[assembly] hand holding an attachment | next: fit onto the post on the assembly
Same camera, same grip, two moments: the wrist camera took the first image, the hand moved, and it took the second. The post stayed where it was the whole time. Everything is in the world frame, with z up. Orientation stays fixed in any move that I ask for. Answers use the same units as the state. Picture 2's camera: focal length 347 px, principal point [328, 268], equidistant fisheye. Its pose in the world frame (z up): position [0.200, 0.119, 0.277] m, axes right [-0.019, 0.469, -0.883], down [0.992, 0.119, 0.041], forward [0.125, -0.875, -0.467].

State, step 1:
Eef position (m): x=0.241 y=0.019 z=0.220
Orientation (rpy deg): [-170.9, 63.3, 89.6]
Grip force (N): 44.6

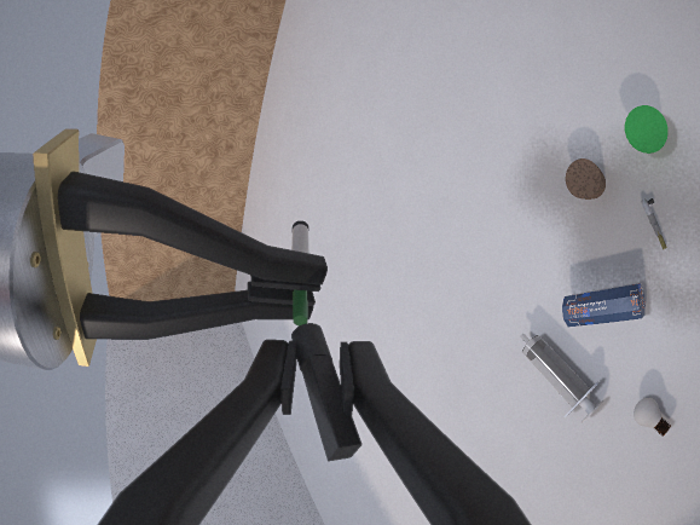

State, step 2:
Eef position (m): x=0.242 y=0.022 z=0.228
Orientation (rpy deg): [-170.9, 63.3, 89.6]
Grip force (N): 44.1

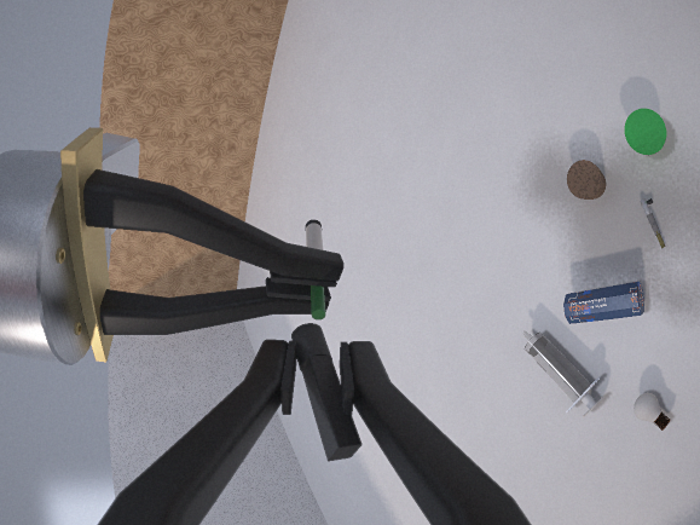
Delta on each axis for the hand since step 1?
x=0.001 y=0.003 z=0.008
